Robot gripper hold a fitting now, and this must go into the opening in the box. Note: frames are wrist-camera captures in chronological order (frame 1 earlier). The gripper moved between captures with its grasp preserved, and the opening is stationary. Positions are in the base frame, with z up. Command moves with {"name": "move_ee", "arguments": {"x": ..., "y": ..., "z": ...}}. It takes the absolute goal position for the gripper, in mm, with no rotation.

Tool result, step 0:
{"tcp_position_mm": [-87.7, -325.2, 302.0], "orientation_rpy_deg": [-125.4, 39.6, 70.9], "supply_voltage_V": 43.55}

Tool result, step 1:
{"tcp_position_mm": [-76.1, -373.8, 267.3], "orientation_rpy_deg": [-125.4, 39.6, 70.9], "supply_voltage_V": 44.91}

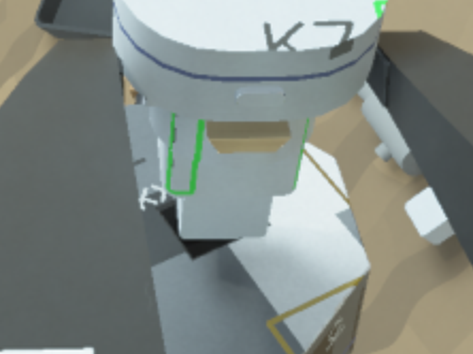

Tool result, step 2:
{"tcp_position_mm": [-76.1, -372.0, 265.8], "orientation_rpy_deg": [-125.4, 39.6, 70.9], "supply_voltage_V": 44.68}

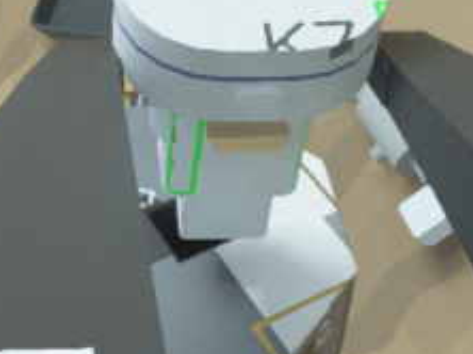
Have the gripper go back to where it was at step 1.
{"name": "move_ee", "arguments": {"x": -76.1, "y": -373.8, "z": 267.3}}
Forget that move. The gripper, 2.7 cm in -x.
{"name": "move_ee", "arguments": {"x": -103.1, "y": -372.0, "z": 265.8}}
